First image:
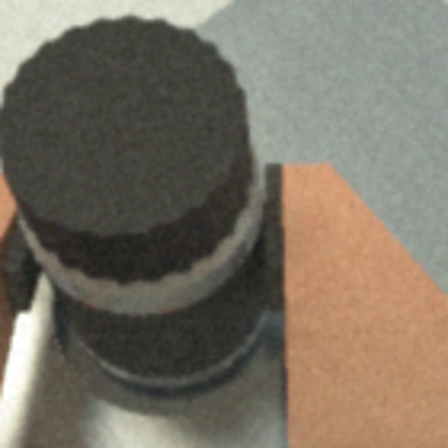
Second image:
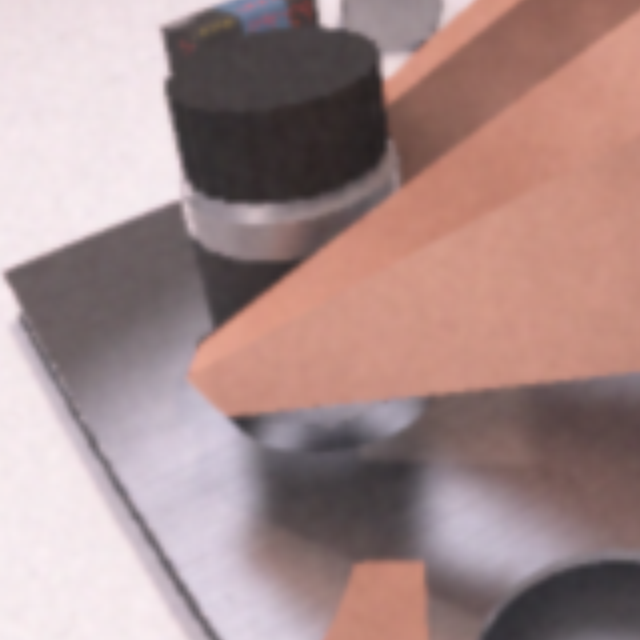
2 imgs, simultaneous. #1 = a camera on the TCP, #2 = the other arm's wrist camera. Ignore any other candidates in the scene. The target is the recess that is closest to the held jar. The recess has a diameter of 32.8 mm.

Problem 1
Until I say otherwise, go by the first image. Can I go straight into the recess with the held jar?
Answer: Yes. It's lined up and straight, so slide it straight in.
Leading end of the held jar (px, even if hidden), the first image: [169, 295]
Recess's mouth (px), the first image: [169, 303]
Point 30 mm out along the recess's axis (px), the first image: [139, 206]
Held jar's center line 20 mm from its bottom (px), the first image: [151, 234]
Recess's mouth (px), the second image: [330, 373]
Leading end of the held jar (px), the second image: [322, 372]
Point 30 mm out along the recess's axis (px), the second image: [300, 190]
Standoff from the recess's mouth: 0.2 mm
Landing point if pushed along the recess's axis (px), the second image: [322, 372]
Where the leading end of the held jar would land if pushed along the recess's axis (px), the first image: [170, 295]
